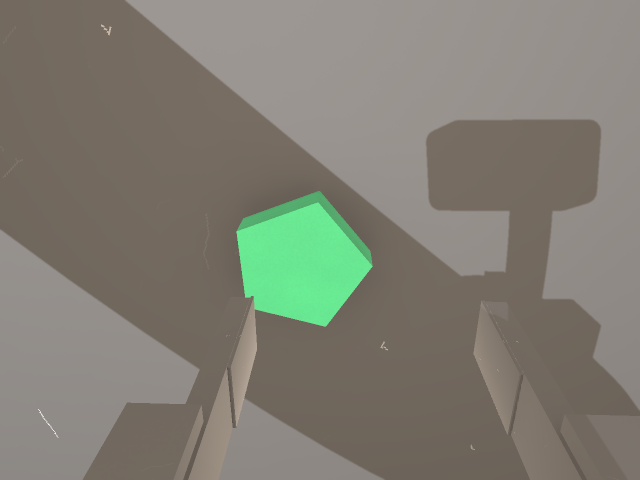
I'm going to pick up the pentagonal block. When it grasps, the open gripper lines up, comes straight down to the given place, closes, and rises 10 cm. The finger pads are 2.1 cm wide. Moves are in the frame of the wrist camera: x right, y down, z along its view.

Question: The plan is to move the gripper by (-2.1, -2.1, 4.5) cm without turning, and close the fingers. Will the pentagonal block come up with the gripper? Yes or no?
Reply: Yes

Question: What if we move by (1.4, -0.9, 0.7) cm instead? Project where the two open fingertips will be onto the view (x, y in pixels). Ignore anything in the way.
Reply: (296, 294) and (509, 298)

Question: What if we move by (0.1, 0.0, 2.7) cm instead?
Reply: (266, 310) and (456, 313)

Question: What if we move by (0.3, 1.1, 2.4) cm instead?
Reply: (272, 339) and (465, 343)

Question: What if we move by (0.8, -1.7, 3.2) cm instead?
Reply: (286, 268) and (471, 271)

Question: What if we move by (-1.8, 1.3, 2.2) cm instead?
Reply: (216, 345) and (410, 350)

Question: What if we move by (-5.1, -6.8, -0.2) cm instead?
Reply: (103, 123) and (324, 124)
